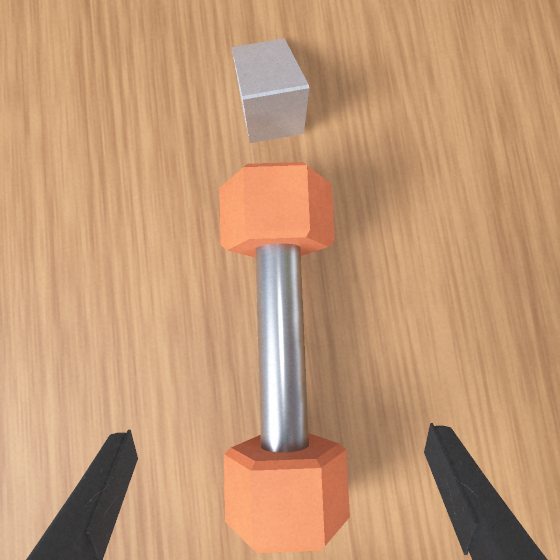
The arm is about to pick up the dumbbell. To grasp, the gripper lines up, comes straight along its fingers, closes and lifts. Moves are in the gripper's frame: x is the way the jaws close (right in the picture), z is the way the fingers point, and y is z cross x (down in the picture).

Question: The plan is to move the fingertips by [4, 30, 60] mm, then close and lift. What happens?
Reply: The fingers miss it, and close on air.

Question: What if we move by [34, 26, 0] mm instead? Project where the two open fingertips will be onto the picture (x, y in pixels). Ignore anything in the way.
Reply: [253, 498] and [517, 492]

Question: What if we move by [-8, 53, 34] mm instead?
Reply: [162, 466] and [363, 461]

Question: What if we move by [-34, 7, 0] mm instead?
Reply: [24, 462] and [309, 456]

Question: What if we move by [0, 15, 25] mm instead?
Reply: [162, 418] and [397, 413]
